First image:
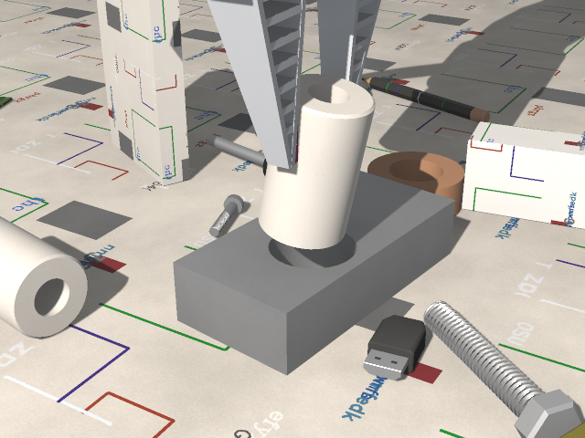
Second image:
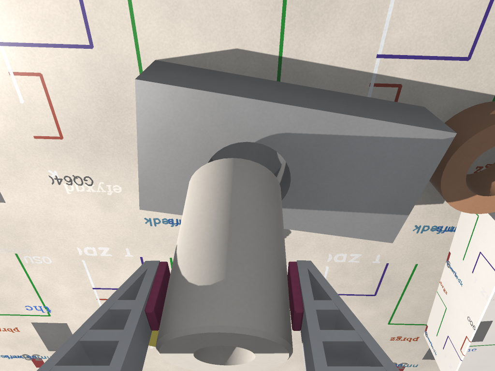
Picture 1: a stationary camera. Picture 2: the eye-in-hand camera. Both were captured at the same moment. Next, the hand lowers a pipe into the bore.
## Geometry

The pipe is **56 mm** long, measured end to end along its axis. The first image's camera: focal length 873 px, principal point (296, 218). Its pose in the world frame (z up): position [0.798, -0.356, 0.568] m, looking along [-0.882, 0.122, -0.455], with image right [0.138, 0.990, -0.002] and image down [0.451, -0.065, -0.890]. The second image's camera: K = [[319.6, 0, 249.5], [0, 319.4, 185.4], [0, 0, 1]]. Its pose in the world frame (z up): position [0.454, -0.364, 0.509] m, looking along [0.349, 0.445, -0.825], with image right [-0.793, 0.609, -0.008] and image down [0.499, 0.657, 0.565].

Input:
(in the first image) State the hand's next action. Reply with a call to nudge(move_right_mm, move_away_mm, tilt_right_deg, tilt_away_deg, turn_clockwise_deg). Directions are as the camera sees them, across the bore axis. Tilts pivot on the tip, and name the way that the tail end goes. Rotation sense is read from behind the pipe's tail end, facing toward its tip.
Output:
nudge(4.2, 2.8, -10, 6, 0)

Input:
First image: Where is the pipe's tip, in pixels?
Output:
(302, 223)

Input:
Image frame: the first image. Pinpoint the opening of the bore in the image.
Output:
(312, 246)

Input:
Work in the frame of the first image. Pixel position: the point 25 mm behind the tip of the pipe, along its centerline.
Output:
(313, 168)

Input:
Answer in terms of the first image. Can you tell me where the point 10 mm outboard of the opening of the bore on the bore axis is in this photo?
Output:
(312, 223)

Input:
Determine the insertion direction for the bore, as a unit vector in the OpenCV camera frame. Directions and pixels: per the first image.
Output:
[0.00, 0.89, 0.46]

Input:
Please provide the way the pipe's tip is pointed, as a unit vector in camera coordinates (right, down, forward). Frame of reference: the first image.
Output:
[-0.17, 0.83, 0.54]

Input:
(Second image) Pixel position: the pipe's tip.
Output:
(234, 193)

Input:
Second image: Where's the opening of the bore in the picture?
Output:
(247, 180)

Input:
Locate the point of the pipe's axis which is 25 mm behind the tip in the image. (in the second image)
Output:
(231, 250)

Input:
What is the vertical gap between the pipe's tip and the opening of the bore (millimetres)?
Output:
11.7

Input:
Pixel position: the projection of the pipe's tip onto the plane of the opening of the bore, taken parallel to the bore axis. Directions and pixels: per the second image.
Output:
(236, 176)

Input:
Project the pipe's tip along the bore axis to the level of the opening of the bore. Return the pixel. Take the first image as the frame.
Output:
(302, 249)

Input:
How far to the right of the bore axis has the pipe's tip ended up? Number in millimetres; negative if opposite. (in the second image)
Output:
-4.6

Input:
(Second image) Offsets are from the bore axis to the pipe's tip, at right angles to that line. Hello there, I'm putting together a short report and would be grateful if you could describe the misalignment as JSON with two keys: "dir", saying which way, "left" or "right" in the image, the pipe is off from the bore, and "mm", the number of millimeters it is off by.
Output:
{"dir": "left", "mm": 4.6}
